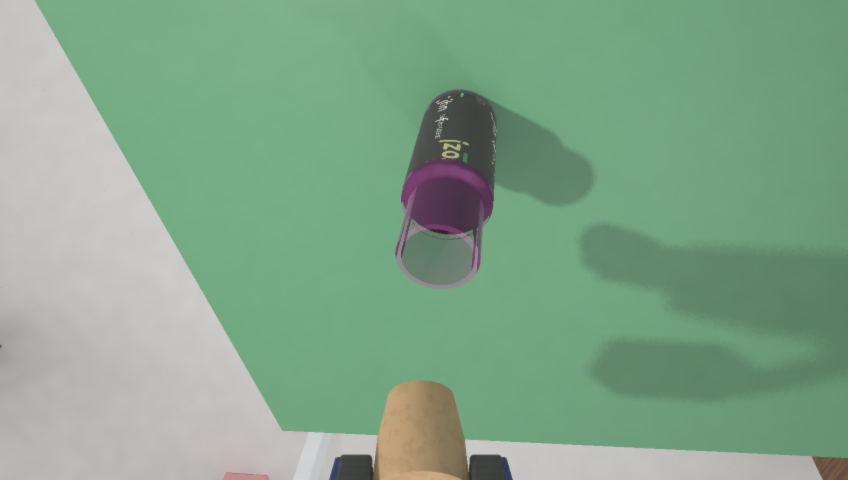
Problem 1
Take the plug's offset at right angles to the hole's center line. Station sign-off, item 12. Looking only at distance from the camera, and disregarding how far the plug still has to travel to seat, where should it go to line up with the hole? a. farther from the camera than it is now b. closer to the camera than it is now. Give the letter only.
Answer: b

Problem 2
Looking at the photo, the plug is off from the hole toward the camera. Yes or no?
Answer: No

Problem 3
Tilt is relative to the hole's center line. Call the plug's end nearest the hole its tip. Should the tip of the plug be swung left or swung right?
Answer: It should be swung right.

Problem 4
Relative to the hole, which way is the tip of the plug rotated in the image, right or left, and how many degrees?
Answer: Left, 8.0 degrees

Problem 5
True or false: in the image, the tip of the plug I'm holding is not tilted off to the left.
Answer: False

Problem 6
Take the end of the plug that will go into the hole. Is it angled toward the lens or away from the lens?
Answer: Toward the lens

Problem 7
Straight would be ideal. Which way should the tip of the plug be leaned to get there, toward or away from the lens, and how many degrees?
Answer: Away from the lens, 2.7°

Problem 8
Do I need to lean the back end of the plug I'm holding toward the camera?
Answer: Yes.
